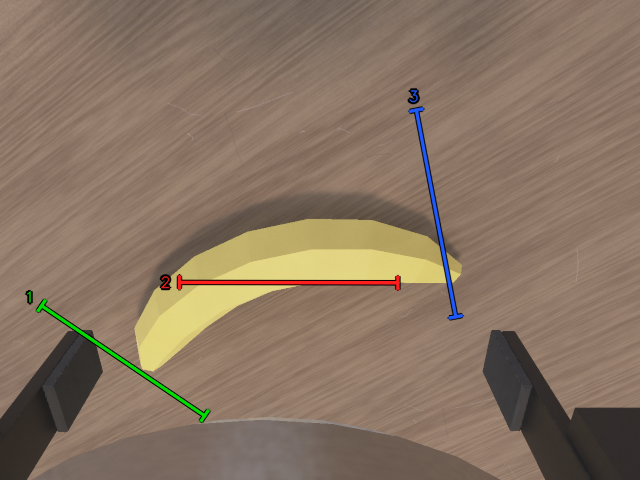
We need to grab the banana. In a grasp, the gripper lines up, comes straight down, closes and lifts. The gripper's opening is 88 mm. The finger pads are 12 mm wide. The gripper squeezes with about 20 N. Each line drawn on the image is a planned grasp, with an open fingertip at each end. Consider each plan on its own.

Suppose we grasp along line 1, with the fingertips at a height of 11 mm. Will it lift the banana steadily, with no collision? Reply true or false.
false

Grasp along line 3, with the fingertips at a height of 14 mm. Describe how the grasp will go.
It slips out as the fingers close.
